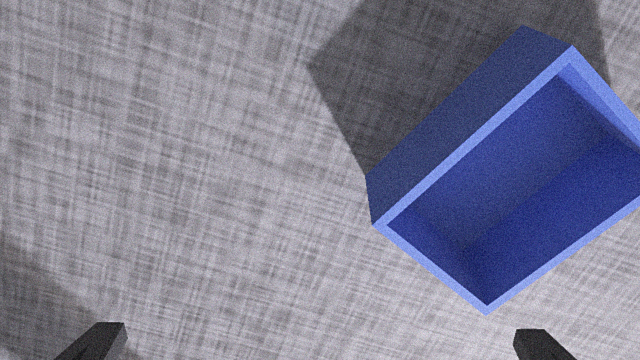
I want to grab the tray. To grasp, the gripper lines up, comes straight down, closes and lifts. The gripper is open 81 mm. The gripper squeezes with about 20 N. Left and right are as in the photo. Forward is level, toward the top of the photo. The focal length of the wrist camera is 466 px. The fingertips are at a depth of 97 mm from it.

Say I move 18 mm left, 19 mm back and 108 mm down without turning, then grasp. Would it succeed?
No.

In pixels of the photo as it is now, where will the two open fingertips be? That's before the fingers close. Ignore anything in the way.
[191, 179] and [378, 181]

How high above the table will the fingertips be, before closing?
19 mm

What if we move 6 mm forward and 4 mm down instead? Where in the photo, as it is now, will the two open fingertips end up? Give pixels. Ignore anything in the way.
[128, 296] and [512, 302]

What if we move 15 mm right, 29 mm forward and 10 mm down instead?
[194, 188] and [601, 192]

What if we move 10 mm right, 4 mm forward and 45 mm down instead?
[218, 207] and [496, 210]

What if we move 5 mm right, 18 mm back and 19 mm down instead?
[187, 328] and [496, 333]

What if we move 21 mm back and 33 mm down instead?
[184, 301] and [460, 305]

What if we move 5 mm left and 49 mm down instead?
[172, 211] and [438, 214]
